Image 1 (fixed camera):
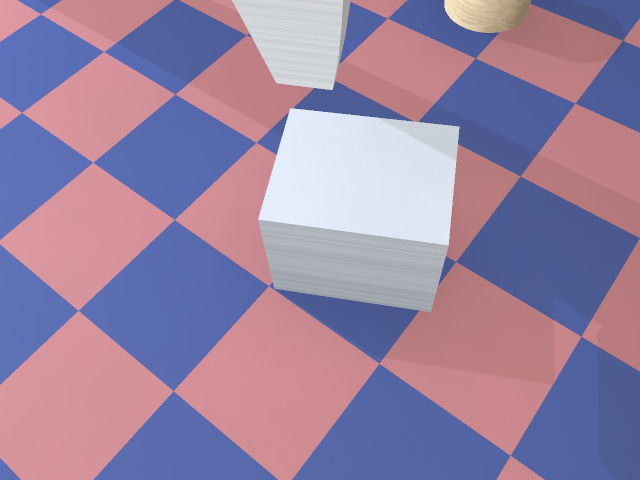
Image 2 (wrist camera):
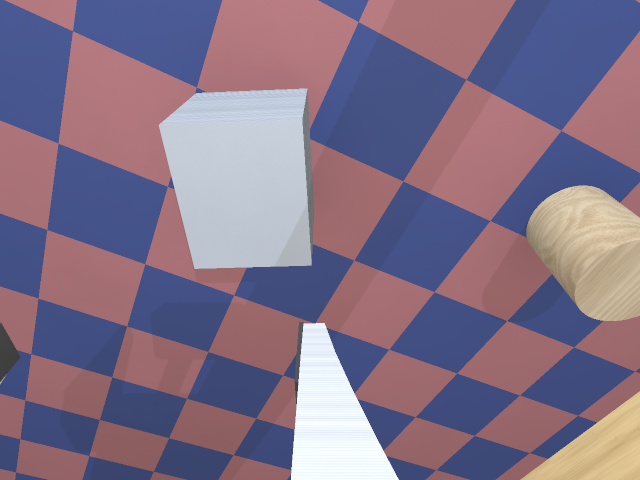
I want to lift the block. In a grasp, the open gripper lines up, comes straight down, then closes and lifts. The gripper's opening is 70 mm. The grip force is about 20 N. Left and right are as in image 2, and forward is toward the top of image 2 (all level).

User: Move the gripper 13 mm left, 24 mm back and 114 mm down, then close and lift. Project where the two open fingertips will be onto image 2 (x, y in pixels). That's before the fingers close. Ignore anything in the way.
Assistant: [150, 209] and [287, 208]

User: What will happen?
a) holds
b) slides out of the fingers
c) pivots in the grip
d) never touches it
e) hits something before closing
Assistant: e

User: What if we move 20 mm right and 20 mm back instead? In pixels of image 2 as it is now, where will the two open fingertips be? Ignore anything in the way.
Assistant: [116, 395] and [378, 395]

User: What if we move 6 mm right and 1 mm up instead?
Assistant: [36, 342] and [326, 341]

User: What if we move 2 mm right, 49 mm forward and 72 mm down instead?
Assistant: [101, 70] and [314, 68]

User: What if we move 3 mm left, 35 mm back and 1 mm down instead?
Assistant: [51, 423] and [292, 424]
